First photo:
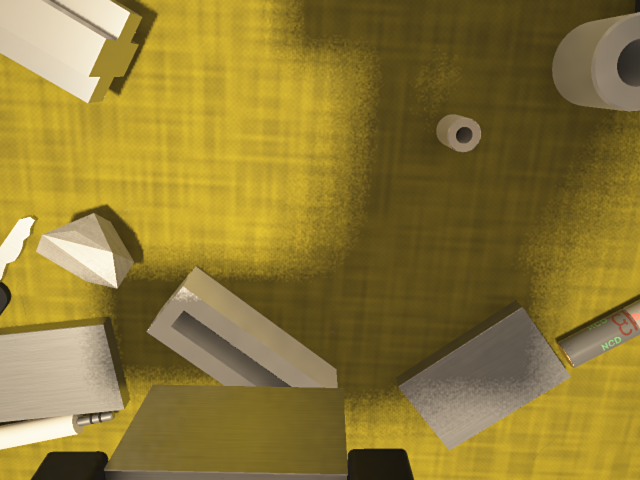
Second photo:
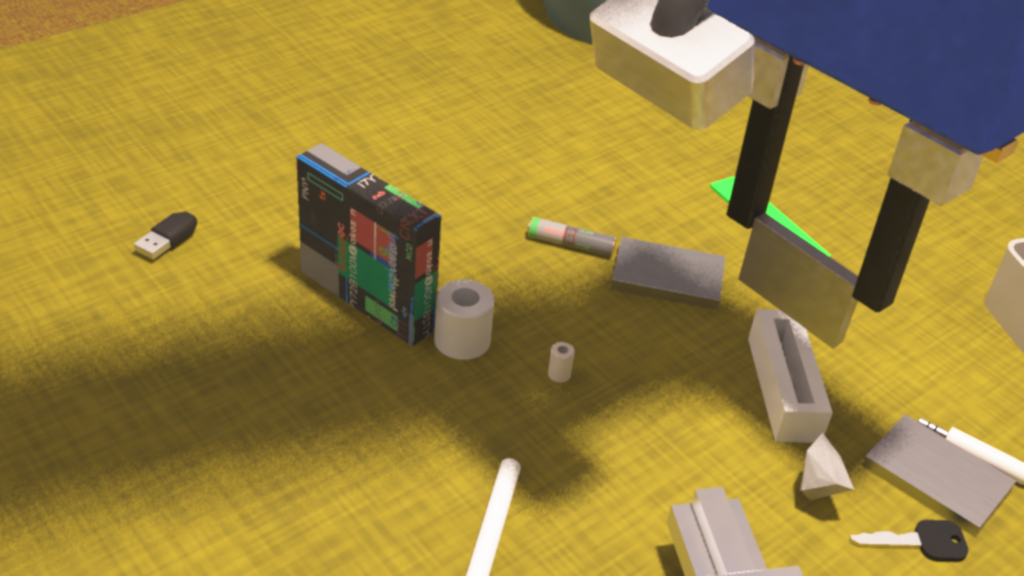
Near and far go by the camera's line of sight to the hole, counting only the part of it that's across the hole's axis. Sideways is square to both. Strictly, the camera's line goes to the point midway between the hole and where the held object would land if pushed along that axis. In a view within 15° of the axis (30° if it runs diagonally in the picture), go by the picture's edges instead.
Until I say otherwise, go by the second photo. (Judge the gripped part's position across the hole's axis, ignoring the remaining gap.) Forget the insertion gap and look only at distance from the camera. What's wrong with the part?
Too close to the camera.
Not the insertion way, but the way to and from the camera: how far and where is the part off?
3.7 mm too close to the camera
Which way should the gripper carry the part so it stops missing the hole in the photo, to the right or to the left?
It should carry it to the right.
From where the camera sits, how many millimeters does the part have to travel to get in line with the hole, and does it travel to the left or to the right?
8.0 mm, to the right
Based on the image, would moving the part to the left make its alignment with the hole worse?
Yes
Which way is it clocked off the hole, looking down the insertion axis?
Counterclockwise
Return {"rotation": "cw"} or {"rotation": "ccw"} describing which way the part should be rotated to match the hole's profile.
{"rotation": "cw"}
